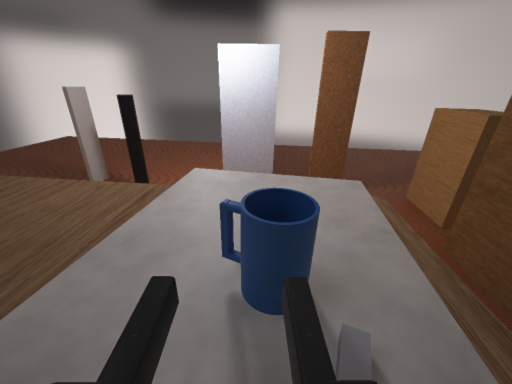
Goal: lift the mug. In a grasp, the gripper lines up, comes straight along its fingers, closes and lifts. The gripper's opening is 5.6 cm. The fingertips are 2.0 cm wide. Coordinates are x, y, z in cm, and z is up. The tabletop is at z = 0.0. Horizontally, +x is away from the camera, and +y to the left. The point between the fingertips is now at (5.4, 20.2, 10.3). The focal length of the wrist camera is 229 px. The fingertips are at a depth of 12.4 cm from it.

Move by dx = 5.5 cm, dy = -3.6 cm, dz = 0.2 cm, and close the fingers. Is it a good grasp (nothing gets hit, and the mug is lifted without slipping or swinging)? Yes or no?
No

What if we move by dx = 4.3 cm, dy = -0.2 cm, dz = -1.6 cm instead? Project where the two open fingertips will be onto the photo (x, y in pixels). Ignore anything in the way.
(200, 257) and (276, 258)

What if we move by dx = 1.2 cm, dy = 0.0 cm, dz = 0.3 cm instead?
(184, 267) and (280, 267)

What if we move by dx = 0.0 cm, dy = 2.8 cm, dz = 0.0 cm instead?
(125, 287) and (229, 287)

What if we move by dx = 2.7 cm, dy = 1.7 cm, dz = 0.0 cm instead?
(164, 253) and (251, 254)
